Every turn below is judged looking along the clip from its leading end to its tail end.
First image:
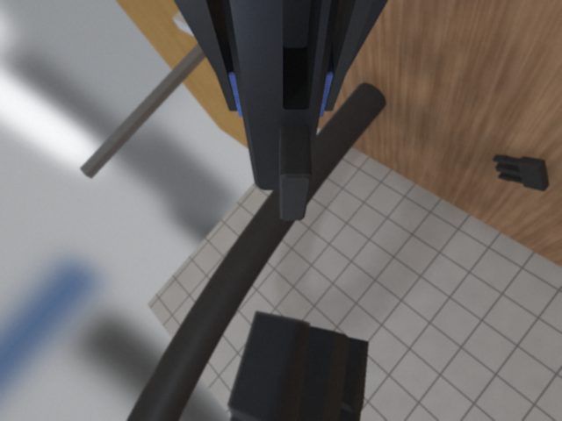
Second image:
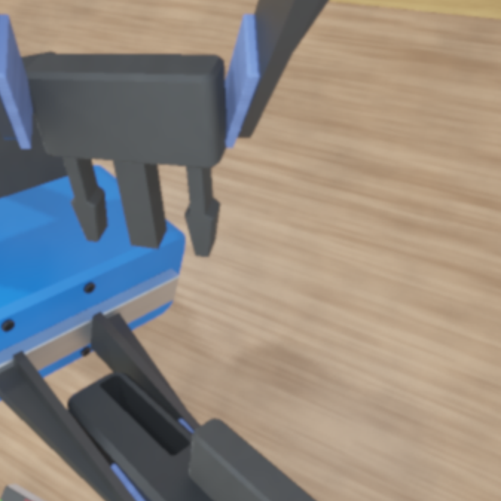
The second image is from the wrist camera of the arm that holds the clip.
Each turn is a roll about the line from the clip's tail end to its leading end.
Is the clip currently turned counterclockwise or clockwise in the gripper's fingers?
counterclockwise
